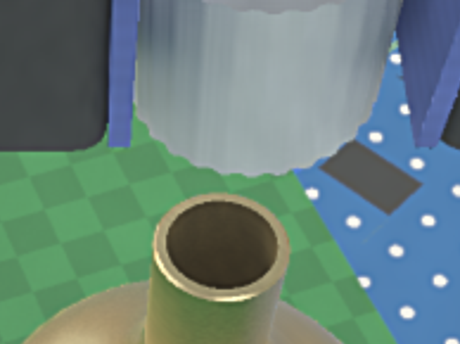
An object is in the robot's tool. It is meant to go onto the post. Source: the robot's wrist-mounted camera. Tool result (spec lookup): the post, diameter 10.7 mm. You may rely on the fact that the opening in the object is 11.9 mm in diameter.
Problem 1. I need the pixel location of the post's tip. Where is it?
(221,244)

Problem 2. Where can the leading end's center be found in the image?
(252,74)

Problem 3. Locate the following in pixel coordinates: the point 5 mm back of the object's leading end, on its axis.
(259,12)

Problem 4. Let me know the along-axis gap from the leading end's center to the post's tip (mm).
16 mm

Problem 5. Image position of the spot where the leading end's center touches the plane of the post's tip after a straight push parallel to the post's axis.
(222,246)

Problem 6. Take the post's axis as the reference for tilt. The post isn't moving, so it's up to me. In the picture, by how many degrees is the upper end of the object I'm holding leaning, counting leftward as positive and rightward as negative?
2°

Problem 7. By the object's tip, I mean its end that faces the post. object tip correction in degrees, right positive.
-2

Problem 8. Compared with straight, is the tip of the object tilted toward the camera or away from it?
The tip is tilted 5° away from the camera.
